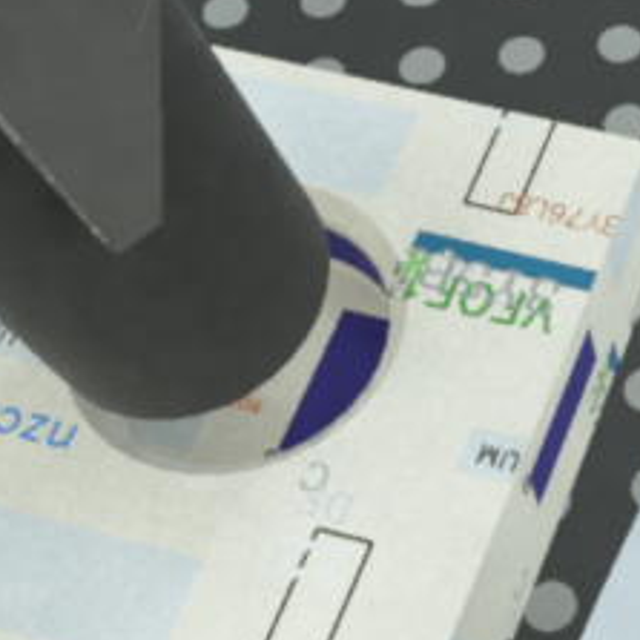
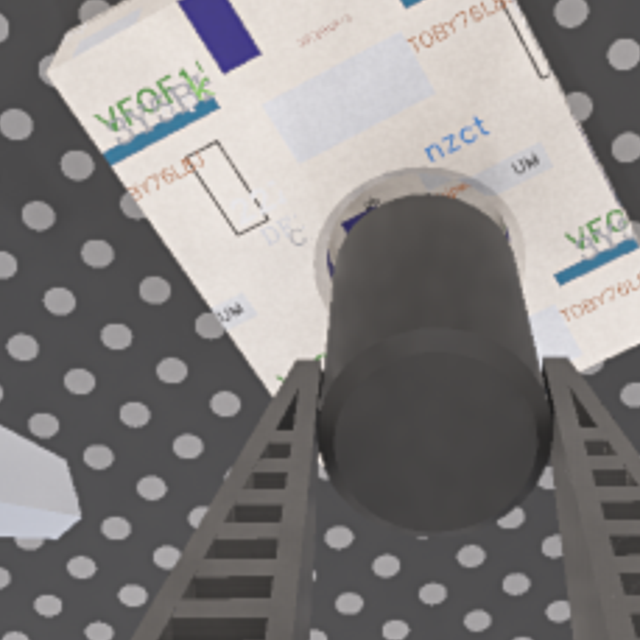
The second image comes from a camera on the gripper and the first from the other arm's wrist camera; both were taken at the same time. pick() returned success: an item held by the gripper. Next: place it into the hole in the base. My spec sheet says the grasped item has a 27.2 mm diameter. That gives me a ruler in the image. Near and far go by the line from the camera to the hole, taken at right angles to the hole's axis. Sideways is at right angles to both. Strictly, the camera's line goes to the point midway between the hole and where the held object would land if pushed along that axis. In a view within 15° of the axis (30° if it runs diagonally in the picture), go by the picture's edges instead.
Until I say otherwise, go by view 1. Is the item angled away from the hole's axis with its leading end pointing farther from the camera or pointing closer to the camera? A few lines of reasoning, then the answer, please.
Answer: If it were straight, the item would be seen about 36° from end-on
It's seen about 33° from end-on
Its tail end leans 36 - 33 = 3° closer to the camera, so its leading end points farther from the camera
So: farther
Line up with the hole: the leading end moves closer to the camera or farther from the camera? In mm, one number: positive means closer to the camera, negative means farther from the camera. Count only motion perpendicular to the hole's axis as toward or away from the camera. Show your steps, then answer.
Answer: View 1: leading end at [191, 290], hole at [235, 321]
View 2: leading end at [425, 276], hole at [420, 264]
Let g be the gap along the axis, d the offset away from view 1's camera, and s the offset to the right in view 1
s ≈ -2.2 mm
In view 1 it looks 4.3 mm out along the axis: 0.57 g + 0.82 d + 0.01 s = 4.3
In view 2 it looks 0.5 mm across the axis (right is positive): 0.94 d - 0.35 s = 0.5
Solving: g = 8.0 mm, d = -0.3 mm
So: -0.3
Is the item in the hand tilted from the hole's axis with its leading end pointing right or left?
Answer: right
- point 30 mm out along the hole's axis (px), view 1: [135, 137]
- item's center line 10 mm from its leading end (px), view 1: [150, 242]
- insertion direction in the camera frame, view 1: [0.02, 0.51, 0.86]
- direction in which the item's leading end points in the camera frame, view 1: [0.07, 0.42, 0.91]
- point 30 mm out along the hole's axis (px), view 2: [434, 368]
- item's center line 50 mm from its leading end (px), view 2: [435, 440]
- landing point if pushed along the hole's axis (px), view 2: [421, 251]
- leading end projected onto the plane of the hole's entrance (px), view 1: [215, 334]
